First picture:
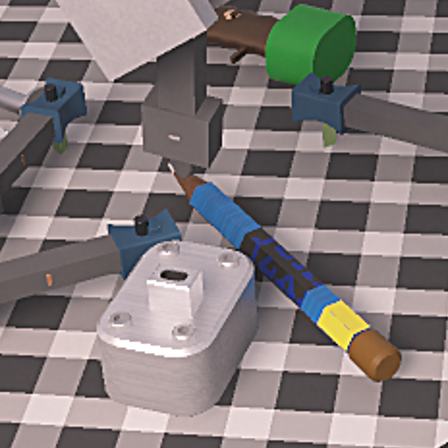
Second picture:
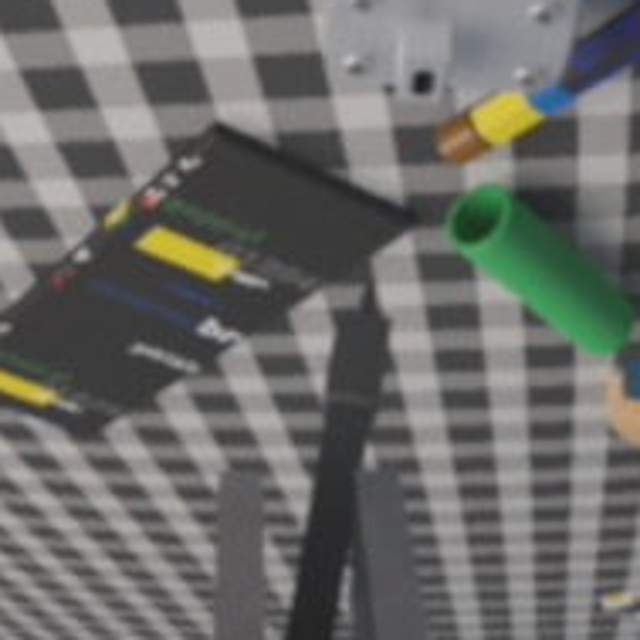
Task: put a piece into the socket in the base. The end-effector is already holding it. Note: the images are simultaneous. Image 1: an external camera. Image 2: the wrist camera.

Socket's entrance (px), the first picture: (173,275)
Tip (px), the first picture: (183,175)
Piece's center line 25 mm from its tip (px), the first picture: (181,63)
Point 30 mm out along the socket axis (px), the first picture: (159,145)
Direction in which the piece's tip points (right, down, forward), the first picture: [-0.03, 0.67, 0.74]
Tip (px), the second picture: (370,286)
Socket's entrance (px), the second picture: (423,83)
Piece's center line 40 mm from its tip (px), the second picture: (316,596)
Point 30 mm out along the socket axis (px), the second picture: (420,273)
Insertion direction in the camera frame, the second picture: [0.06, -0.75, 0.66]
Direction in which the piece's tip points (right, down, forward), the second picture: [0.17, -0.81, 0.56]
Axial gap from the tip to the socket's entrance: 28.2 mm
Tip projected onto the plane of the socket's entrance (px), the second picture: (378,112)
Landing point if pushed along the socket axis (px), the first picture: (195,298)
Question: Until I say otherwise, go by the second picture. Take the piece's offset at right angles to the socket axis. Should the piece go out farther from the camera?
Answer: No
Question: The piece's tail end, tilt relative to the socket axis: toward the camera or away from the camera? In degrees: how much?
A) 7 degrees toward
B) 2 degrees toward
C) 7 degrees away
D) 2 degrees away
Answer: C
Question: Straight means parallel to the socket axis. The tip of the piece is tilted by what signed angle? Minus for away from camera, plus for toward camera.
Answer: +7°
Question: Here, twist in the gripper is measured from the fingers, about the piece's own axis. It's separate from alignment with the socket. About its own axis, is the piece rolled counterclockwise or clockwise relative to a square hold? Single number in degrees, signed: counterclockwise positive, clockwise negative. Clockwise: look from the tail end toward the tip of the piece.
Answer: 1
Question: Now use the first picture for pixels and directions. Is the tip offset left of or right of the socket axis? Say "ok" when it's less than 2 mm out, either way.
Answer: Right
